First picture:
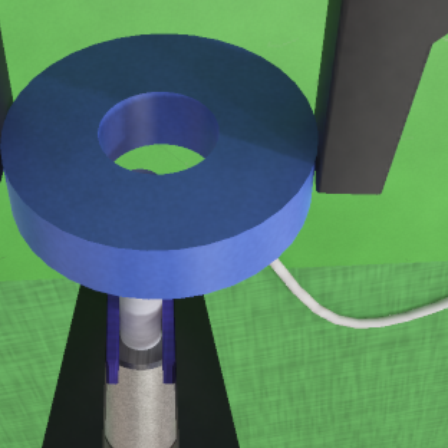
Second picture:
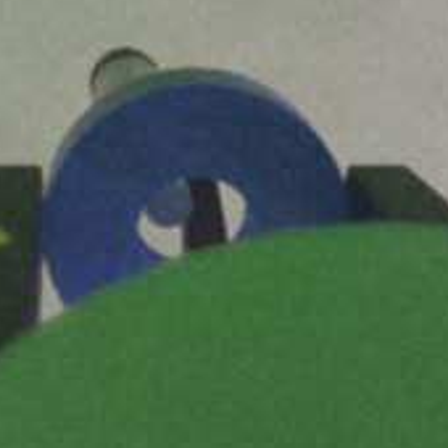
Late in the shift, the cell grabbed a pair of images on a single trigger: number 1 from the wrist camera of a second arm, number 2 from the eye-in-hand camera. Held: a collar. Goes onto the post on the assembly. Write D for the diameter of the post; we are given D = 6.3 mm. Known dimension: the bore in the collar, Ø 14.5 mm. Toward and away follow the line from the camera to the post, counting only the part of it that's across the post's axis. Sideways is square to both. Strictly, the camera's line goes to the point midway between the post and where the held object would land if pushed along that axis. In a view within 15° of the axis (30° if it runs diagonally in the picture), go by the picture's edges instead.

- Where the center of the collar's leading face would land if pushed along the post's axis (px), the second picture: (188, 206)
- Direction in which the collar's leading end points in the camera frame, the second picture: [0.00, -0.28, 0.96]
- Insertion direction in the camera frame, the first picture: [0.00, 0.62, 0.78]
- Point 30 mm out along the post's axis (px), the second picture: (203, 305)

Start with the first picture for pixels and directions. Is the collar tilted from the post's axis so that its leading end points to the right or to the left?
Right

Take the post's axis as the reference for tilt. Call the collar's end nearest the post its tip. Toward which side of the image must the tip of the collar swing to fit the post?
Left

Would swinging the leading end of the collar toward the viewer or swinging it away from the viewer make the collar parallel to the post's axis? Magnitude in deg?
0.2° away
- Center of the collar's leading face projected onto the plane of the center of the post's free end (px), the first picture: (160, 188)
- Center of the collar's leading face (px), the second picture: (188, 208)
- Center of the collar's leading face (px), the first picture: (160, 183)
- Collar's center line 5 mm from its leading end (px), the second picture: (193, 222)
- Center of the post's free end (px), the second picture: (168, 205)
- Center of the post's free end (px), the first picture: (139, 186)
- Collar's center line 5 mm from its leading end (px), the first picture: (159, 154)
